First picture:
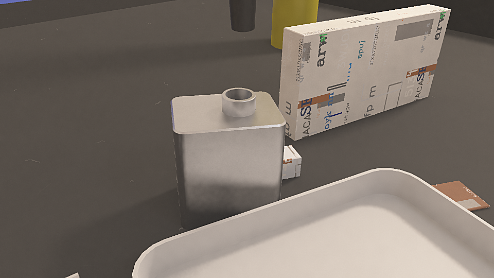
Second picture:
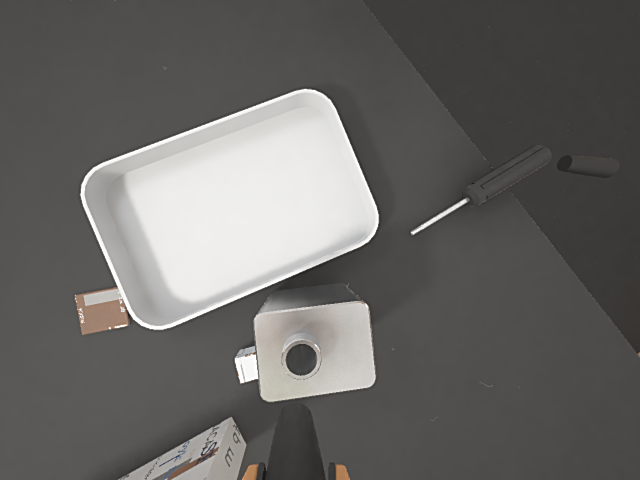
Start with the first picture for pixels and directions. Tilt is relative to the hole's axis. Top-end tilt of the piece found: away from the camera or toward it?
The top end is tilted 6° toward the camera.
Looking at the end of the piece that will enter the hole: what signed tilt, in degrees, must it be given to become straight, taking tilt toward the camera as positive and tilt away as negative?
6°
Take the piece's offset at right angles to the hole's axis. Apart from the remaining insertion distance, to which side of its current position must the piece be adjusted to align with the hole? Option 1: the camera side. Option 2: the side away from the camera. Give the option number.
1
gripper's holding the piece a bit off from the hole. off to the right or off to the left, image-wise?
to the right
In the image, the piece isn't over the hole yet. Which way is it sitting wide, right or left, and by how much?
Right, 2.0 mm
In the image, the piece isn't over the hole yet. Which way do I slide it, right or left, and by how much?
Left, 2.0 mm
